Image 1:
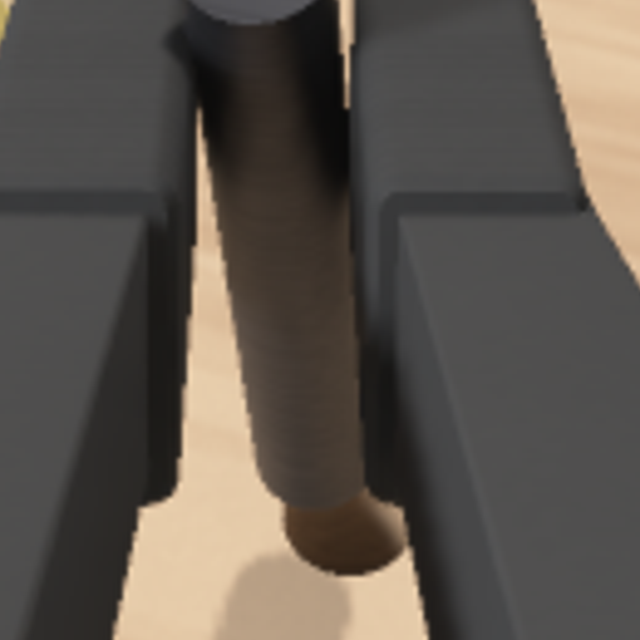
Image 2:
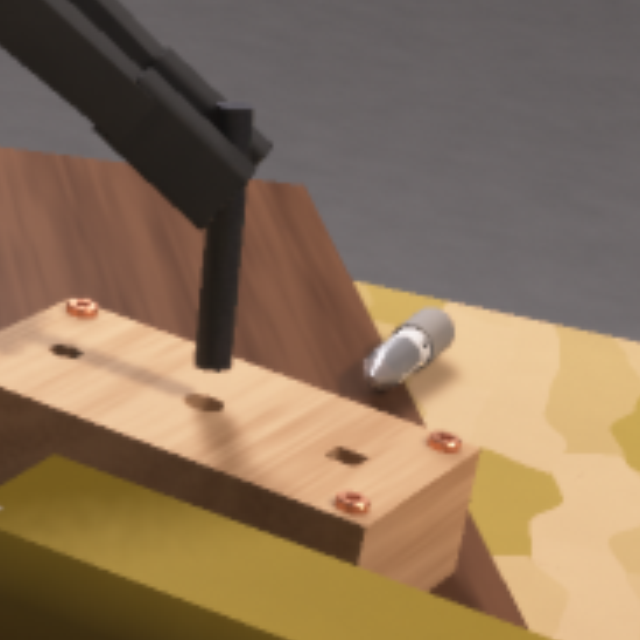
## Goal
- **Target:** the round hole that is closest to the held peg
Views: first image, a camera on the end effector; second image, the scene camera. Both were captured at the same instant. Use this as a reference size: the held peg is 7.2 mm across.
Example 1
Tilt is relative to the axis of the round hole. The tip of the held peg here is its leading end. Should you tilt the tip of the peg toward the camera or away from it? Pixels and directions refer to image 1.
toward

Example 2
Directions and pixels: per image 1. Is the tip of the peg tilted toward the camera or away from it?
away

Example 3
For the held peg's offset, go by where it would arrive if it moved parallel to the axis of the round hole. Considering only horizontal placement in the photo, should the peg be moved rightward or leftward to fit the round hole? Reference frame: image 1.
It should be moved rightward.

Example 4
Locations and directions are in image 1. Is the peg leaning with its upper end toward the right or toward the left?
Its upper end is leaning toward the left.

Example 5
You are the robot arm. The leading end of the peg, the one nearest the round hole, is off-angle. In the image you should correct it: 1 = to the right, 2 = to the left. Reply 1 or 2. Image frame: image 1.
2

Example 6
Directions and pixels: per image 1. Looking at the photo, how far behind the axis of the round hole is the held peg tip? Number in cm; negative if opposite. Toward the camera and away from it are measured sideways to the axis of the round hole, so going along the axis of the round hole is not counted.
0.00
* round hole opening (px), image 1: [349, 515]
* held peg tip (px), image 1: [316, 451]
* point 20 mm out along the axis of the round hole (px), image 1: [356, 321]
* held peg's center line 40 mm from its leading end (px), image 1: [269, 80]
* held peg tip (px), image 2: [212, 366]
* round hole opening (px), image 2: [203, 403]
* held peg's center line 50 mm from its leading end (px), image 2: [235, 107]
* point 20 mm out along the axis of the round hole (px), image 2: [222, 304]
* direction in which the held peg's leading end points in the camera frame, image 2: [-0.09, 0.99, 0.14]
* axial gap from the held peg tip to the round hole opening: 0.68 cm
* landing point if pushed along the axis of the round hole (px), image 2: [206, 399]
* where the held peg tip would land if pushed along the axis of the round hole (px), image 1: [314, 513]
